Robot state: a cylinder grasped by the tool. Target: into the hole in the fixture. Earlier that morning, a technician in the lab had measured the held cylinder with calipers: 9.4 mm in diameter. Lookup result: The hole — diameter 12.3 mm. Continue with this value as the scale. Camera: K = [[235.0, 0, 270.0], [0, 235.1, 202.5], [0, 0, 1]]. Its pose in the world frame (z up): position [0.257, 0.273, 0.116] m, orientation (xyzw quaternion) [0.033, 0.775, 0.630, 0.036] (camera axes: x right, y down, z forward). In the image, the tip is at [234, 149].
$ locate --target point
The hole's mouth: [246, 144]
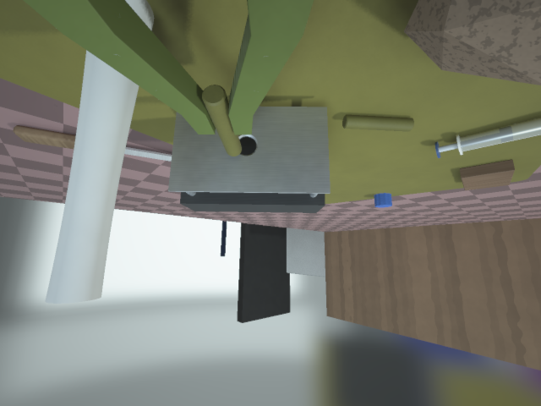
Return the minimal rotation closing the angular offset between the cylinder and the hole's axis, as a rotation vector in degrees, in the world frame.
[0, 0, 0]
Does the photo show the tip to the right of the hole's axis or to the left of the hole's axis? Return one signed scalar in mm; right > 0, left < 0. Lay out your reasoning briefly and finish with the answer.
Tip at [234, 149], hole at [246, 144]
Gap along the axis ≈ 1.4 mm
Pushed straight in, it lands at [234, 150]
Its miss has a component of 13.1 px left
Scale that way ≈ 1.68 px/mm
Offset = 13.1 / 1.68 = 7.8 mm
Answer: -7.8
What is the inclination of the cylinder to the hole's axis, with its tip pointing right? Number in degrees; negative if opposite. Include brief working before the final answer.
Tip at [234, 149]
30 mm back along its center line: [223, 121]
If it were straight, that would be at [223, 122]
The difference has a component of 0.0 px left
At about 2.16 px/mm, that's 0.0 / 2.16 = 0.0 mm
Its rear end leans asin(0.0 / 30) = 0° that way
Answer: 0
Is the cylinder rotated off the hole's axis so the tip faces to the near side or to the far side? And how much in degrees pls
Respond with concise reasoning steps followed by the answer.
If it were straight, the cylinder would be seen about 26° from end-on
It's seen about 26° from end-on
Its rear end leans 26 - 26 = 0°
Answer: 0 degrees
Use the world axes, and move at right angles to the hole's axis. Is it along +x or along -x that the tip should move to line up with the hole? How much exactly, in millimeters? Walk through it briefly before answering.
Move right ≈ 7.8 mm, along [-0.95, 0.09, -0.31]
Move to the far side ≈ 1.4 mm, along [0.31, -0.03, -0.95]
x: 7.8 × -0.95 + 1.4 × 0.31 = -7.0 mm
Answer: -x, 7.0 mm
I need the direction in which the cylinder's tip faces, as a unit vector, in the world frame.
[0.09, 1.00, 0.01]
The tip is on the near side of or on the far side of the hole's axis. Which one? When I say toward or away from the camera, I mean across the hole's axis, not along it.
near side
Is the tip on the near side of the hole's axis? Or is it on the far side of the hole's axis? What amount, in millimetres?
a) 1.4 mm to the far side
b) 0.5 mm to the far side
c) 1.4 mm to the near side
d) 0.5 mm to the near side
c
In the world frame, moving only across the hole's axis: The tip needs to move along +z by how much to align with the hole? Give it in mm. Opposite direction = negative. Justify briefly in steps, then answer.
Move right ≈ 7.8 mm, along [-0.95, 0.09, -0.31]
Move to the far side ≈ 1.4 mm, along [0.31, -0.03, -0.95]
z: 7.8 × -0.31 + 1.4 × -0.95 = -3.7 mm
Answer: -3.7
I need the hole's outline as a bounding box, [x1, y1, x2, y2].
[236, 135, 256, 154]
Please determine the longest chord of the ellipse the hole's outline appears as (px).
20 px
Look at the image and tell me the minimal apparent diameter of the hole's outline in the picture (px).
19 px
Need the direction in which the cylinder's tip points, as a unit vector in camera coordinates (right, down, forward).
[0.01, 0.21, 0.98]
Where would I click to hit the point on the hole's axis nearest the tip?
[246, 143]
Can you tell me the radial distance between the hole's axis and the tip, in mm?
7.9 mm
